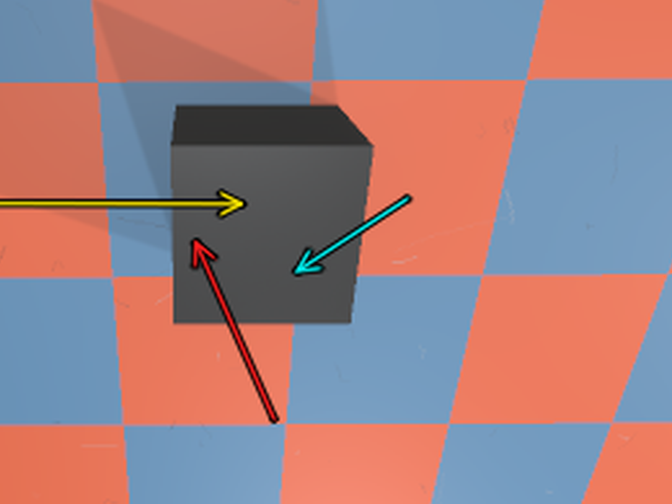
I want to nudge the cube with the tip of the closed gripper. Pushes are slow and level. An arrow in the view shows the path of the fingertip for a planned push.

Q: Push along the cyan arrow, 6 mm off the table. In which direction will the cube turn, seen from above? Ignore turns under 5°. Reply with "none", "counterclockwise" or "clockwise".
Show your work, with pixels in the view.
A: The push goes from (407, 198) to (297, 270).
In the view, it goes mostly left.
The center of mass is at (259, 209). Projected to the push's height, it's at (255, 192).
The push's line passes below the center of mass.
Pushing left, below the center of mass, turns it clockwise.
Answer: clockwise
